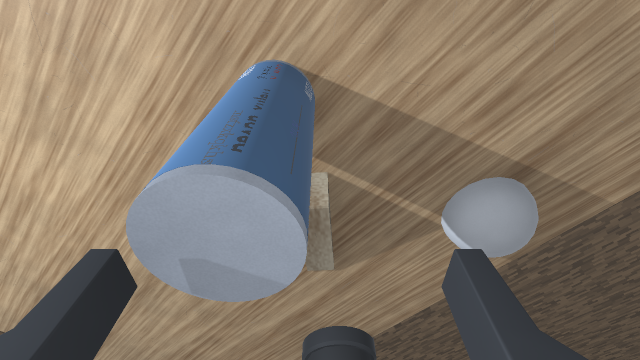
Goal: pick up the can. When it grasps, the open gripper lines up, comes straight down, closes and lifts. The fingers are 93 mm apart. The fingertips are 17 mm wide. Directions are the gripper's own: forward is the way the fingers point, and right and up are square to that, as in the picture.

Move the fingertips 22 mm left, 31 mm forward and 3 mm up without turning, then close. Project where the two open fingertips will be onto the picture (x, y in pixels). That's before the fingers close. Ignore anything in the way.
[113, 197] and [361, 196]

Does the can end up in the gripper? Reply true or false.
true

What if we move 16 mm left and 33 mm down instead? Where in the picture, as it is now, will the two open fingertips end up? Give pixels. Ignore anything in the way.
[117, 332] and [379, 332]

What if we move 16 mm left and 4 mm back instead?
[63, 281] and [396, 282]

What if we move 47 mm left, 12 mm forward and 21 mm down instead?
[37, 282] and [292, 282]
